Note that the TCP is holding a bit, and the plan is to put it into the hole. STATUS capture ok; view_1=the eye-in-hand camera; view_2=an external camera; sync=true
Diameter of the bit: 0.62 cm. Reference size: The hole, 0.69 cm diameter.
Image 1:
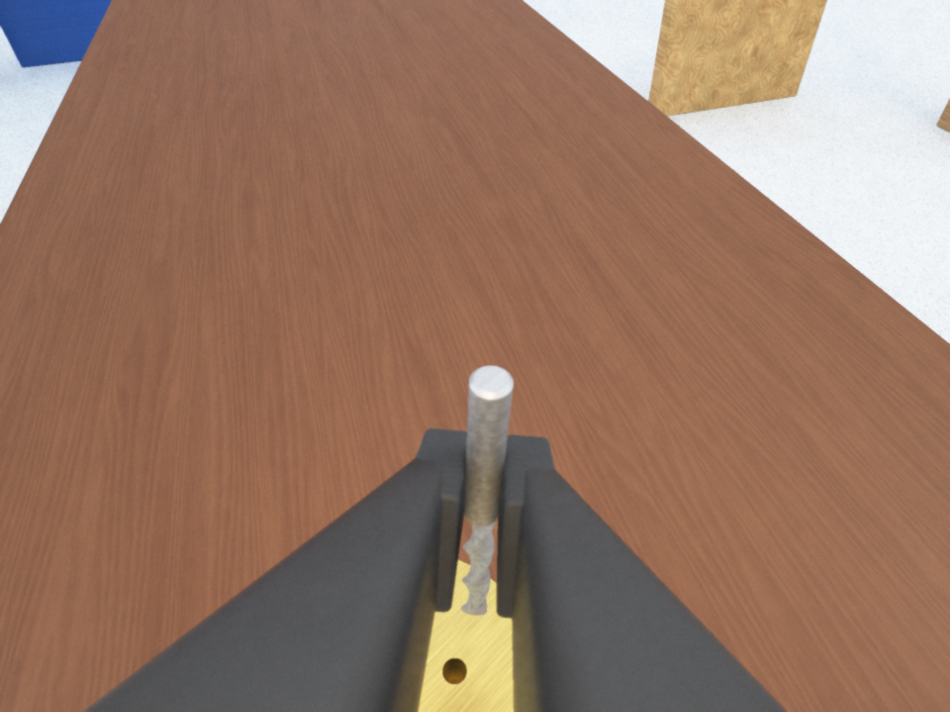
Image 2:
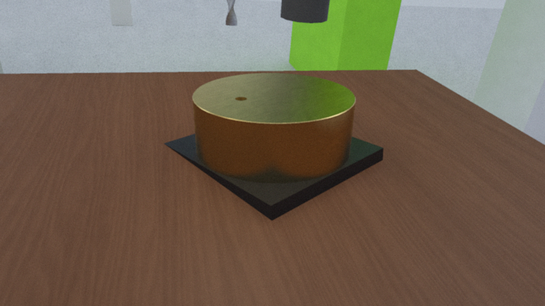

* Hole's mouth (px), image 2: [241, 98]
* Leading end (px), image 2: [231, 25]
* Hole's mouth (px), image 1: [454, 671]
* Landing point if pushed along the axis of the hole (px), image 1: [469, 664]
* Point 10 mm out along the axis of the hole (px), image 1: [454, 659]
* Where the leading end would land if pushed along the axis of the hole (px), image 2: [233, 99]
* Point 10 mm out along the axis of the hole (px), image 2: [240, 81]
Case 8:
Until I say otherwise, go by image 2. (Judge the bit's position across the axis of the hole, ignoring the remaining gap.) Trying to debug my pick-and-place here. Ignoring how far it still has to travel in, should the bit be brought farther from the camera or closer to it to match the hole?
Farther
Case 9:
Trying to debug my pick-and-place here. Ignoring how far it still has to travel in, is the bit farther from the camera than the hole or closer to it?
Closer
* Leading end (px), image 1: [473, 609]
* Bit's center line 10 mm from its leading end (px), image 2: [230, 5]
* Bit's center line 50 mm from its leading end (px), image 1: [482, 498]
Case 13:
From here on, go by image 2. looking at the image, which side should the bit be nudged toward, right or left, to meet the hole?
right
